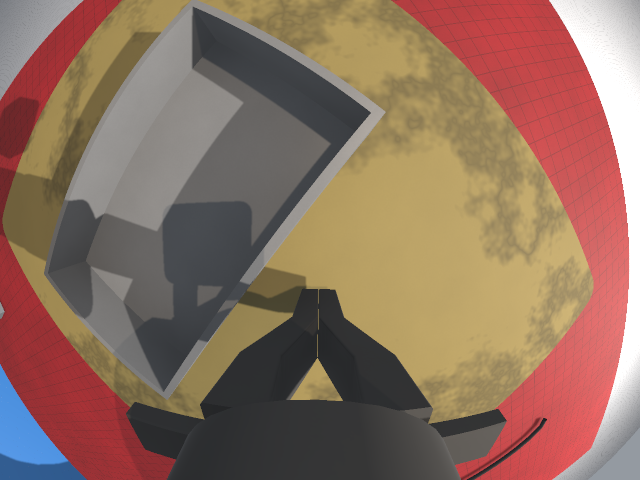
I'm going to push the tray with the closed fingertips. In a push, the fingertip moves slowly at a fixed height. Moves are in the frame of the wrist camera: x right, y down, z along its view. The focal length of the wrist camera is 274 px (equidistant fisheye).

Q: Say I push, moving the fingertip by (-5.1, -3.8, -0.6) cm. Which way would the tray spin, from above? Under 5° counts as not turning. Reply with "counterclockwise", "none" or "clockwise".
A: none

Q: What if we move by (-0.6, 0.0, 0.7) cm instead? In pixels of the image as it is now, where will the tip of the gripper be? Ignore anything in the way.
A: (307, 304)

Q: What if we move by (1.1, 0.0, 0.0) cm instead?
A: (339, 307)
